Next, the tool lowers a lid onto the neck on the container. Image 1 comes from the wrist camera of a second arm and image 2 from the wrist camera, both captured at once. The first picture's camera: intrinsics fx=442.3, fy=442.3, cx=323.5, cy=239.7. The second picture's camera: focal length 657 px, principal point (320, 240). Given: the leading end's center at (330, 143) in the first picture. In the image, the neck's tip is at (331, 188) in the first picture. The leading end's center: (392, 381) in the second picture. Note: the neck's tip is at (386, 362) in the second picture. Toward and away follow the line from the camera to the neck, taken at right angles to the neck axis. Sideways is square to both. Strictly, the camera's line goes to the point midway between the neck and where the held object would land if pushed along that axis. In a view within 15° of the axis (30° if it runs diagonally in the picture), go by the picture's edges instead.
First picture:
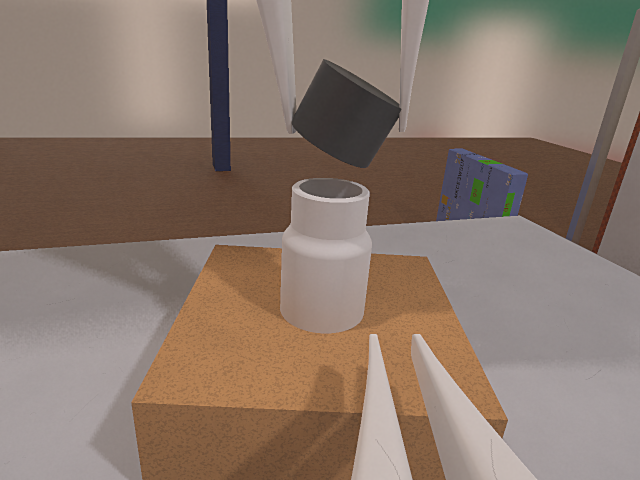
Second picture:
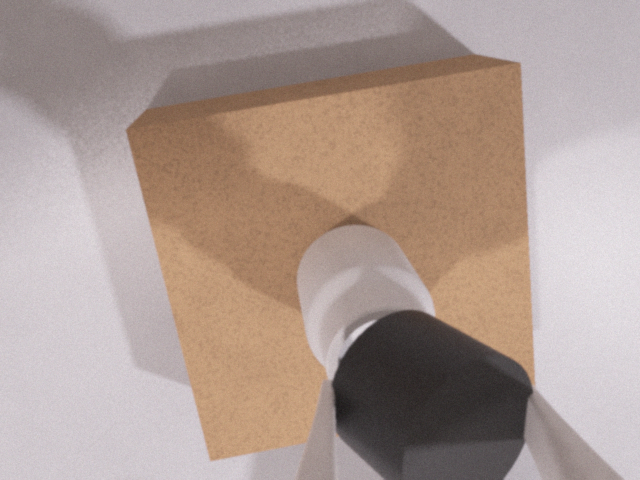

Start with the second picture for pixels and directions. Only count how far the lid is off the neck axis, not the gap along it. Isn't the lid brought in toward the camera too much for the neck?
Yes
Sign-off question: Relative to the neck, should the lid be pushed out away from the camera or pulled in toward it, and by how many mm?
Out away from the camera, 6 mm
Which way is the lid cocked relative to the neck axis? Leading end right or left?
left
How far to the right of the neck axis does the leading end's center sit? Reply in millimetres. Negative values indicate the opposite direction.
0
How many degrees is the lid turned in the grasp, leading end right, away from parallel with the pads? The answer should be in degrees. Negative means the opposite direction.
-31.7
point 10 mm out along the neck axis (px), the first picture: (332, 167)
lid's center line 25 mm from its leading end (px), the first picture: (358, 94)
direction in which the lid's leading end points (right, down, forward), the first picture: [-0.49, 0.78, 0.40]
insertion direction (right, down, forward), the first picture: [-0.06, 0.91, 0.40]
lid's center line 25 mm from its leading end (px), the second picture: (457, 427)
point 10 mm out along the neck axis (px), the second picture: (393, 380)
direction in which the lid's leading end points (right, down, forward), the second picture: [-0.53, -0.27, 0.81]
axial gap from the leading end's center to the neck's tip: 20 mm
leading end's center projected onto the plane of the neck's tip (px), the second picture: (379, 346)
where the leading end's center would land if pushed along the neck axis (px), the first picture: (327, 184)
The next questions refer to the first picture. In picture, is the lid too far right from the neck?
No
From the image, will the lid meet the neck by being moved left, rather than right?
No
